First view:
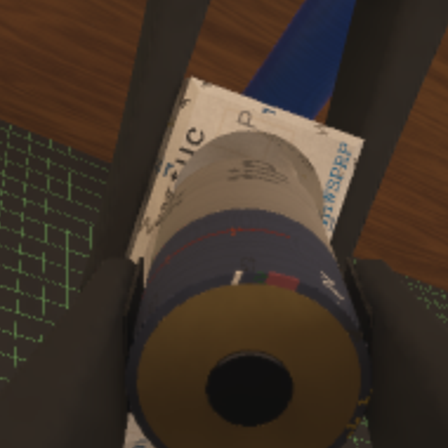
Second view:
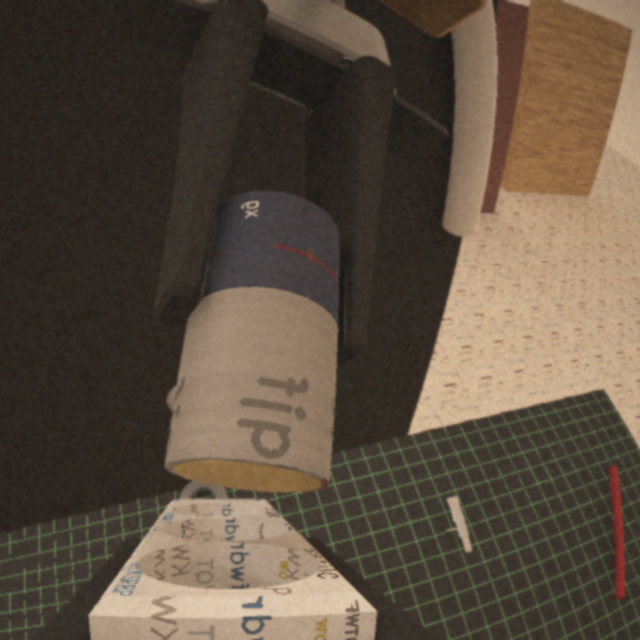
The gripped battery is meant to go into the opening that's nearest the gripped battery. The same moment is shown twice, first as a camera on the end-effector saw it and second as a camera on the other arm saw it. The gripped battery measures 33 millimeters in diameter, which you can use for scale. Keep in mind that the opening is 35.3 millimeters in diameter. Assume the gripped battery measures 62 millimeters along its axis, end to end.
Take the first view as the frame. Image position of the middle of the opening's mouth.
(248, 209)

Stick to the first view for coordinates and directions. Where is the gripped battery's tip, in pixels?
(240, 236)

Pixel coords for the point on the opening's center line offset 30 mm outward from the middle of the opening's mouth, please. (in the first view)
(283, 229)

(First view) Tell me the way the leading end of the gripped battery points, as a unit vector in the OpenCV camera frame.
[-0.07, -0.24, 0.97]

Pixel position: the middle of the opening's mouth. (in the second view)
(228, 561)

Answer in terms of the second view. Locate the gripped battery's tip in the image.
(246, 479)

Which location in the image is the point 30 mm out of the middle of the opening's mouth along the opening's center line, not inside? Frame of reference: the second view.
(229, 404)

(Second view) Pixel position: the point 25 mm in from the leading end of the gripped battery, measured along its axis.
(259, 364)

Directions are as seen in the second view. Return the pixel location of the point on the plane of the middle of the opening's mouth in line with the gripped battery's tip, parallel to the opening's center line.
(246, 555)

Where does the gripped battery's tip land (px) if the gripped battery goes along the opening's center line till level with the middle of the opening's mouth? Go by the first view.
(226, 225)

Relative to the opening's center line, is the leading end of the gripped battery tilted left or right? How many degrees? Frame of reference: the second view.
6.1° left

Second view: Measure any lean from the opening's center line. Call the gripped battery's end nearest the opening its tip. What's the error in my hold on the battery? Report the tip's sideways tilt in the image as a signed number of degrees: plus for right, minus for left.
-6.1°

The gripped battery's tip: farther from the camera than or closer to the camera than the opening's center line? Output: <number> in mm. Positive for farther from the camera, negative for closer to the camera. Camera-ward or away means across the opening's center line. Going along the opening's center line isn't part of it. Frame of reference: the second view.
5.2

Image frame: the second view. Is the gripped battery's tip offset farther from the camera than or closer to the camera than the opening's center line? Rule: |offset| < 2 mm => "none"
Farther

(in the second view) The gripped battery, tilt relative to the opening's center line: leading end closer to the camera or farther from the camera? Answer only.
Closer

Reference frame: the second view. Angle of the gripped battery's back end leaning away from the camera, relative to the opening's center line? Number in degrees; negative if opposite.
13.6

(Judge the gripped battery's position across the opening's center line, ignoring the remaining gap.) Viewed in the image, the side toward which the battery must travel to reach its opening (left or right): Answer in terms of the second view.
Left

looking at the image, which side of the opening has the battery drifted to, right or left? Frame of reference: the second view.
right
